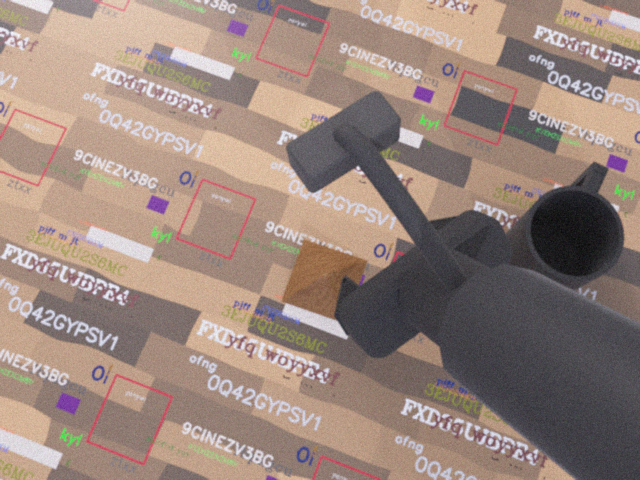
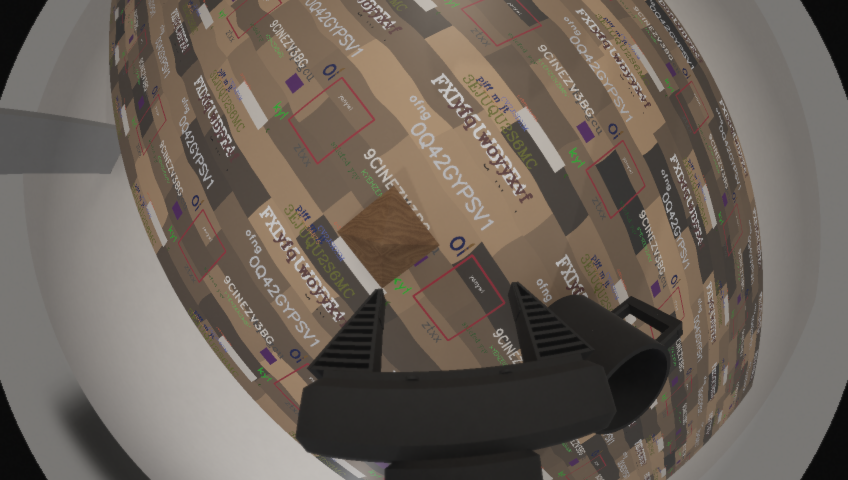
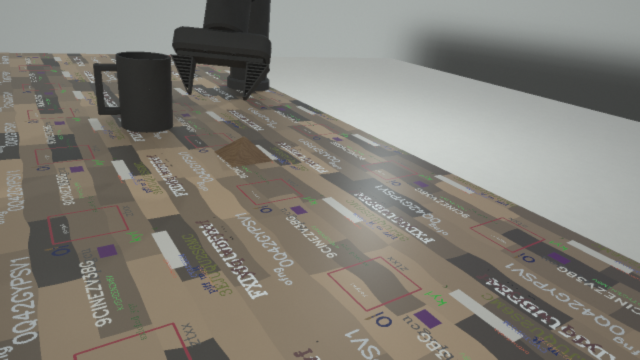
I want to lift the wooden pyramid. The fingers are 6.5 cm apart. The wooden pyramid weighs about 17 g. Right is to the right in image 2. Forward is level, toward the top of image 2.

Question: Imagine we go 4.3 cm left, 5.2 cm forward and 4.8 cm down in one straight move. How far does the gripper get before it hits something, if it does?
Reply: All the way
